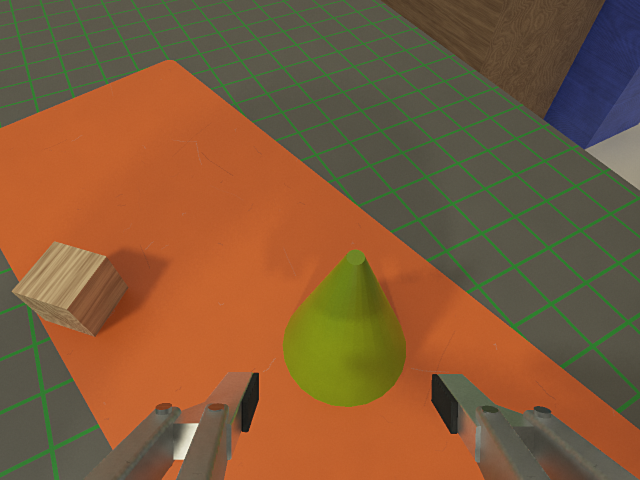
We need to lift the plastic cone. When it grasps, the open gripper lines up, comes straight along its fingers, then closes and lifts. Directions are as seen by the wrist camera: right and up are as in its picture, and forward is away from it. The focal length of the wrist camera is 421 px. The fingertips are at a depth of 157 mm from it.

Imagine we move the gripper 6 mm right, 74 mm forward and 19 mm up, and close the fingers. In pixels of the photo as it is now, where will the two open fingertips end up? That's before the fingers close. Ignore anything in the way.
[289, 304] and [406, 306]

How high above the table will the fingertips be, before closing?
45 mm

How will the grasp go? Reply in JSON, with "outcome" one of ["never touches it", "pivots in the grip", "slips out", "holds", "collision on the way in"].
{"outcome": "holds"}
